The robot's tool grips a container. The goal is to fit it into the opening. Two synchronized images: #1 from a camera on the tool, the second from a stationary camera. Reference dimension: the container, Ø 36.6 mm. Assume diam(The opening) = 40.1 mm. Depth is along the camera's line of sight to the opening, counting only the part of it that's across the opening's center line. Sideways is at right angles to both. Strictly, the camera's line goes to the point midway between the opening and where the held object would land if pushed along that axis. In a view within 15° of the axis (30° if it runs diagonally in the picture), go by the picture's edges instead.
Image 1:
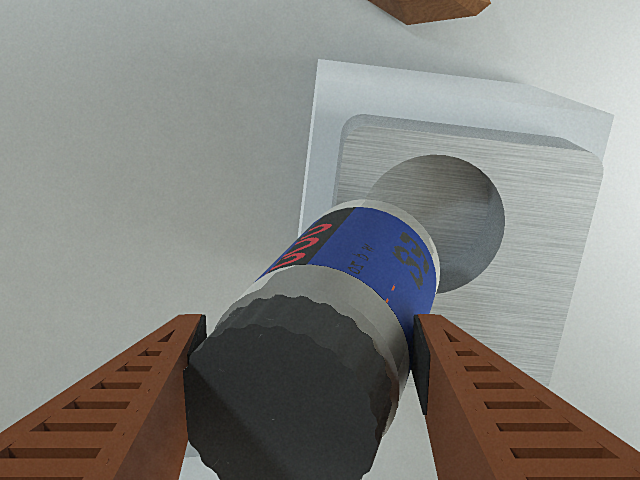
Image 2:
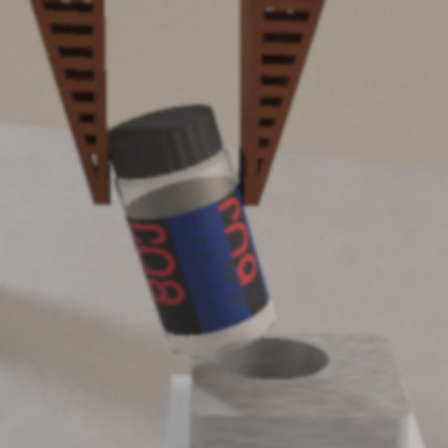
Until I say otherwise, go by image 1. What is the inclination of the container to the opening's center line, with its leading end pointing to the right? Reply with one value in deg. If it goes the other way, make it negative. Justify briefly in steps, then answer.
Leading end at (370, 265)
50 mm back along its center line: (315, 353)
If it were straight, that would be at (389, 357)
The difference has a component of 69.1 px to the left
At about 5.13 px/mm, that's 69.1 / 5.13 = 13.5 mm
Its rear end leans asin(13.5 / 50) = 16° that way, so its leading end points to the right
Answer: +16
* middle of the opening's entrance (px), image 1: (431, 226)
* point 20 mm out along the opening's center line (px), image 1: (444, 251)
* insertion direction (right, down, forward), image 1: [0.00, -0.32, 0.95]
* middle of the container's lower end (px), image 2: (223, 335)
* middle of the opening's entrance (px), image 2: (271, 357)
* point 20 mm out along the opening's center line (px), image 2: (272, 303)
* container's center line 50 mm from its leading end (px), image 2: (180, 195)
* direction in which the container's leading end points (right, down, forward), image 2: [0.21, 0.86, 0.46]
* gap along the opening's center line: 11.1 mm
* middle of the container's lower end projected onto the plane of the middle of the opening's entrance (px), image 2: (223, 366)
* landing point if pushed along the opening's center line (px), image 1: (367, 250)
